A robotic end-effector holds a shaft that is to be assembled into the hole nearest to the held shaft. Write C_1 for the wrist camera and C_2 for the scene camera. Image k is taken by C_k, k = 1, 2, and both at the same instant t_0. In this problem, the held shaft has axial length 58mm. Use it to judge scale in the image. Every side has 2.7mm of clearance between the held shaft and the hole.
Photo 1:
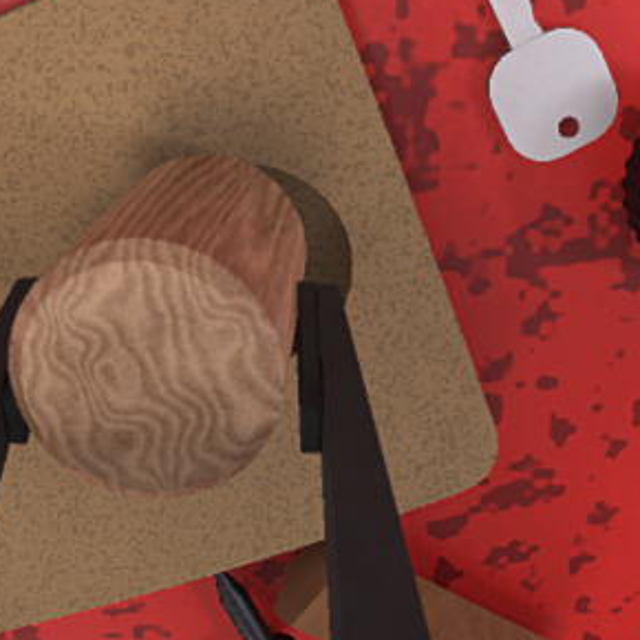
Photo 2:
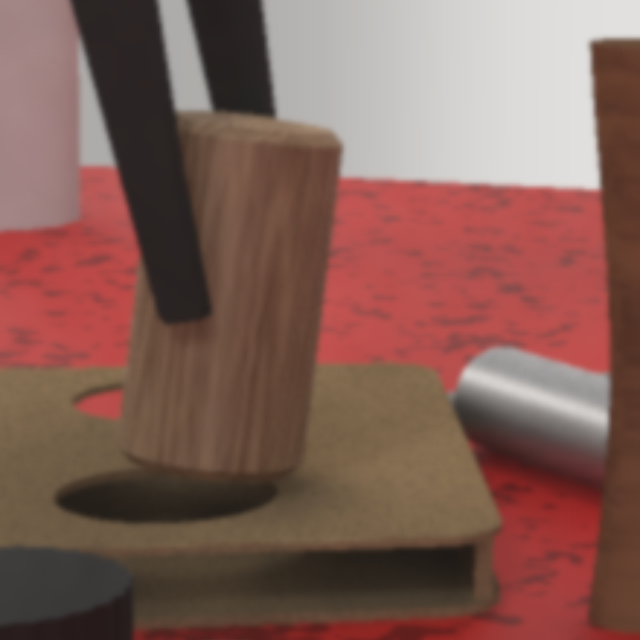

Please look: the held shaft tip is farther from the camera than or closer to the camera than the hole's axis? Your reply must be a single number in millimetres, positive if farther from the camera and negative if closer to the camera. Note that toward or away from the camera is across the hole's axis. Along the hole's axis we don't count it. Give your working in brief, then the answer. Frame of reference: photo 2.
Photo 2: leading end at [209, 462], hole at [166, 493]
Photo 1: leading end at [209, 247], hole at [243, 269]
Let g be the gap along the axis, d the offset away from photo 2's camera, and s the offset to the right in photo 2
s ≈ 7.1 mm
In photo 2 it looks 5.0 mm out along the axis: 0.97 g + 0.26 d = 5.0
In photo 1 it looks -5.6 mm across the axis (right is positive): -0.91 d - 0.42 s = -5.6
Solving: g = 4.4 mm, d = 2.9 mm
Final answer: 2.9
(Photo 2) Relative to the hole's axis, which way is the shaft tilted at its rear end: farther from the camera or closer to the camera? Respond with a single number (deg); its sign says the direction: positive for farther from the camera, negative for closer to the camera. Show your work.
If it were straight, the shaft would be seen about 76° from end-on
It's seen about 78° from end-on
Its rear end leans 78 - 76 = 2° farther from the camera, so its leading end points closer to the camera
Final answer: 2
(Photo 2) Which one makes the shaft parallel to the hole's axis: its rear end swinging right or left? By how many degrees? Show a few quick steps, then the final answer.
Leading end at [209, 462]
50 mm back along its center line: [245, 171]
If it were straight, that would be at [210, 170]
The difference has a component of 35.6 px right
At about 6.15 px/mm, that's 35.6 / 6.15 = 5.8 mm
Its rear end leans asin(5.8 / 50) = 7° that way, so its leading end points left
Final answer: left, 7°
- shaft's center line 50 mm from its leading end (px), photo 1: [153, 354]
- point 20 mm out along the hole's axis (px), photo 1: [240, 317]
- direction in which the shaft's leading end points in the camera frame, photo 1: [0.08, -0.16, 0.98]
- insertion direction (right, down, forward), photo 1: [0.00, -0.25, 0.97]
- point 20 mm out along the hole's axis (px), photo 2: [166, 377]
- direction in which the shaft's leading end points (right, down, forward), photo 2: [-0.14, 0.99, 0.08]
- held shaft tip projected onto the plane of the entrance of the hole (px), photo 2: [209, 488]
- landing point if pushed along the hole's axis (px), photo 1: [210, 238]
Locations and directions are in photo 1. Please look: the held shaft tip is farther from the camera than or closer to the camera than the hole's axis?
closer
